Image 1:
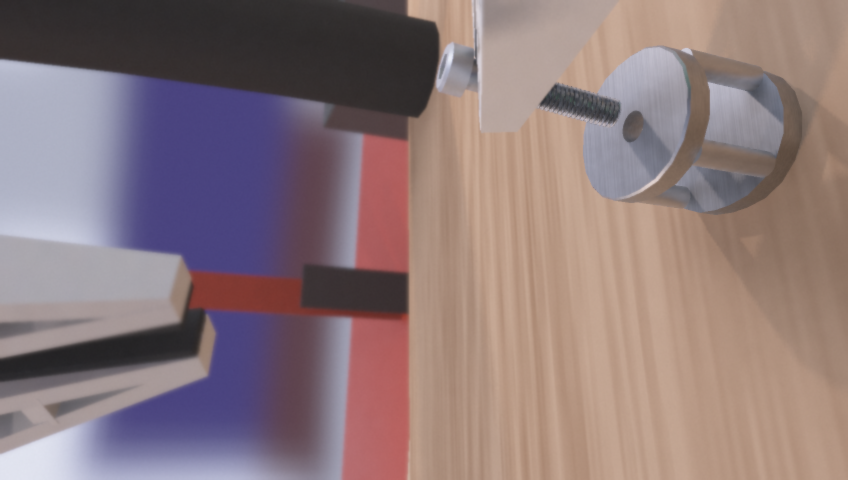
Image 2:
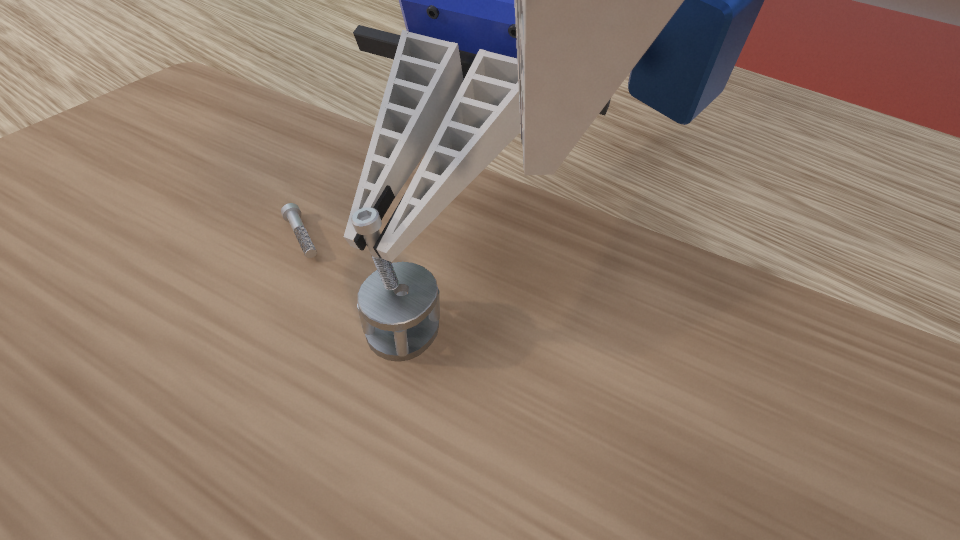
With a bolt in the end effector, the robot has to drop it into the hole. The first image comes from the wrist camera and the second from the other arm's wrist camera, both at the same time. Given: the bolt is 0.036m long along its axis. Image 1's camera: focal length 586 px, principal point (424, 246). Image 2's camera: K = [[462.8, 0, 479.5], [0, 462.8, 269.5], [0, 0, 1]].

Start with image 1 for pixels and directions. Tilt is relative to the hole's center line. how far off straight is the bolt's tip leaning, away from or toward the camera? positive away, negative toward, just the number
-8°
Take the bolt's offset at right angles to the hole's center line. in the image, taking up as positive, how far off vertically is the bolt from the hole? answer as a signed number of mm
+2 mm
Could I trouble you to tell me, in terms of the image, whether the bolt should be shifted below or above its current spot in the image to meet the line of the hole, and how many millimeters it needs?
Below, 2 mm
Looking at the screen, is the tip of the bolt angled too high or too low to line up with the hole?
Too low
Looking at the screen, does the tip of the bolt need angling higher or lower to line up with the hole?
Higher
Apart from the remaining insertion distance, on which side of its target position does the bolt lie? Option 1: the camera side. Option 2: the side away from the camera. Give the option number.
2
